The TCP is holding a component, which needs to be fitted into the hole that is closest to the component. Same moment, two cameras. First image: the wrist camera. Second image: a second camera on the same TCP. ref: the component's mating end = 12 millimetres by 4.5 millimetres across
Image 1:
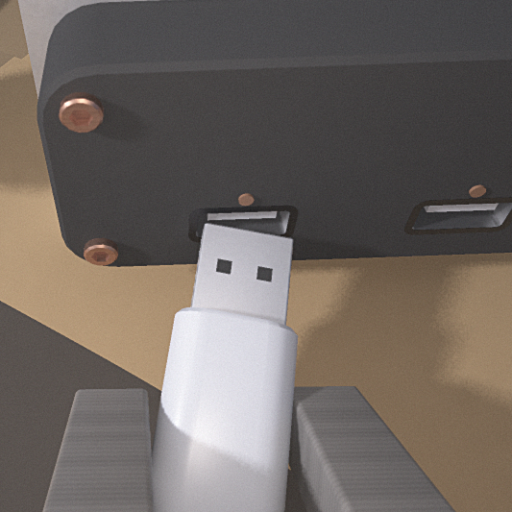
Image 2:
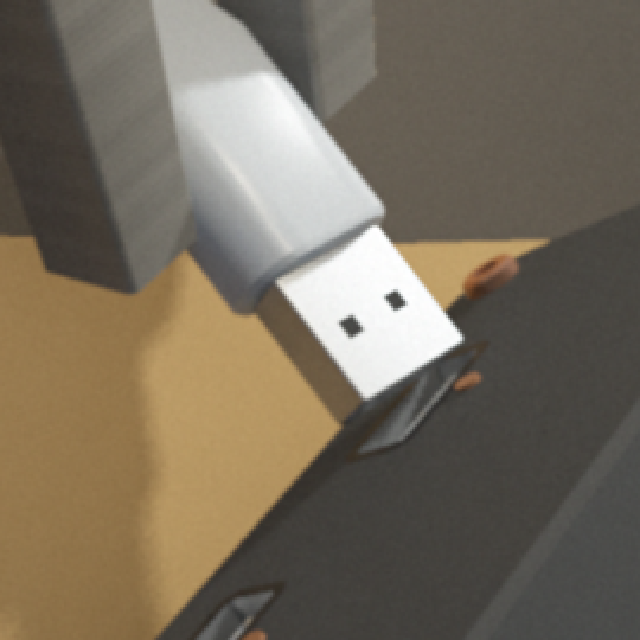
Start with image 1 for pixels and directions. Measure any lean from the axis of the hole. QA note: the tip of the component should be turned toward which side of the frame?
Left
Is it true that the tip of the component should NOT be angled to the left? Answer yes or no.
no
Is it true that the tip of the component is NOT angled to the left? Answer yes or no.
yes
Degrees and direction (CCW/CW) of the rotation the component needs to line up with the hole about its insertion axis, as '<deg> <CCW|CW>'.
3.0 CCW
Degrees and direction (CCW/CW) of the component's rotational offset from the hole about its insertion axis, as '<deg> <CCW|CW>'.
3.0 CW
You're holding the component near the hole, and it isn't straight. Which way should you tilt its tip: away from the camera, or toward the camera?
away
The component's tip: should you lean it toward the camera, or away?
away
